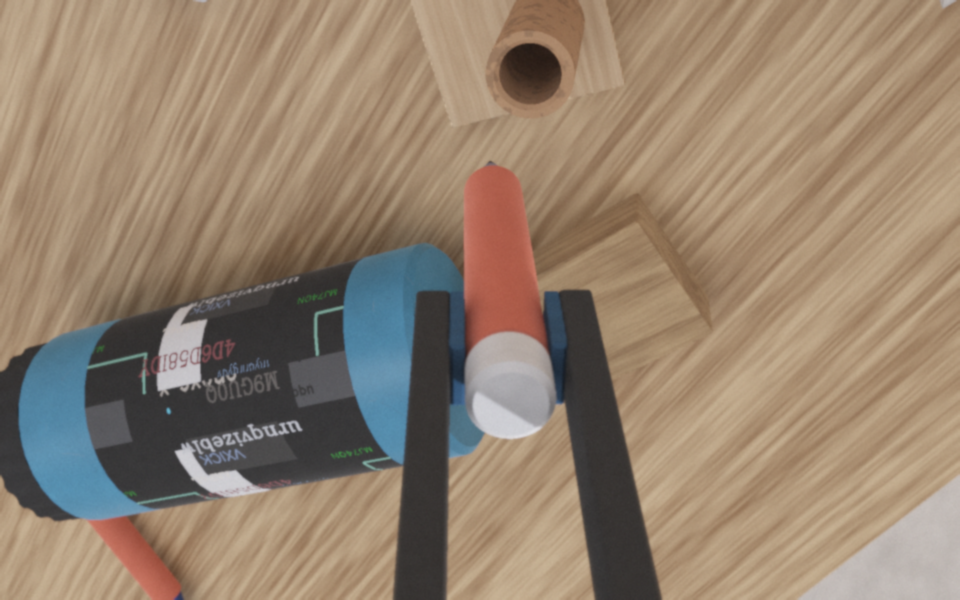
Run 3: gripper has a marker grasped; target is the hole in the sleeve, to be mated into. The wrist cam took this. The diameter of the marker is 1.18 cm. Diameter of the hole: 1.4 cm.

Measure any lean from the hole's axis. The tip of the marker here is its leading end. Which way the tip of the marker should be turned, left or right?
It should be turned to the right.

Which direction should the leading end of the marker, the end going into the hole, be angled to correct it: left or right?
right

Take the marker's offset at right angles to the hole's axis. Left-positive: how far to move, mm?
-2.1 mm

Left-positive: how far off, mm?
2.1 mm

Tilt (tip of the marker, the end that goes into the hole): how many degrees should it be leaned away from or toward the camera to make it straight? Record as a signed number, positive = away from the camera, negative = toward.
-7°

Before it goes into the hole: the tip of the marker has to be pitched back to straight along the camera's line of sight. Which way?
Toward the lens

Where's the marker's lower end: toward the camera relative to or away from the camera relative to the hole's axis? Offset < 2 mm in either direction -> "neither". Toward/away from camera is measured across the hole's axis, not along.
Away
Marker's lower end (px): (490, 163)
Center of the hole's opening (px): (529, 75)
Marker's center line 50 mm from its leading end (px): (498, 254)
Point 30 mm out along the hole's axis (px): (514, 123)
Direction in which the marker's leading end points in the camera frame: [-0.02, -0.45, 0.89]
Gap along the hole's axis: 10.4 mm
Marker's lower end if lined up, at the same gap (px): (524, 90)
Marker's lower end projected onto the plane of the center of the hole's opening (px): (496, 145)
